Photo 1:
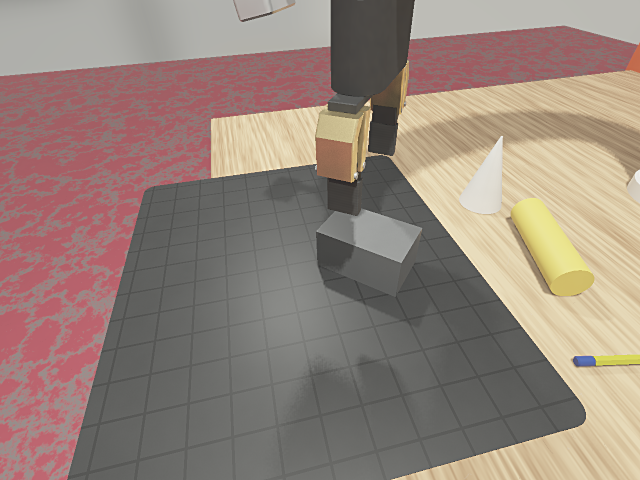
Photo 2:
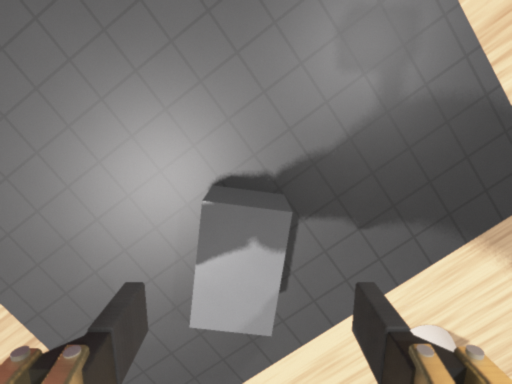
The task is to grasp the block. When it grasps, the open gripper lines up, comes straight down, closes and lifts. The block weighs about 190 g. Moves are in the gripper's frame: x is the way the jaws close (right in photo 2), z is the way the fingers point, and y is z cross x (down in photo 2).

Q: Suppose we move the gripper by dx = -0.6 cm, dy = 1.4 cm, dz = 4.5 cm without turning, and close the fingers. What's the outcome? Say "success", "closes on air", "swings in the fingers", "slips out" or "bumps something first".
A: closes on air

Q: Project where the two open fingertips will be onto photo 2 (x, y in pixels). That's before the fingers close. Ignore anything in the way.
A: [164, 283] and [316, 283]

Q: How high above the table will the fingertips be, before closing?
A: 5.1 cm
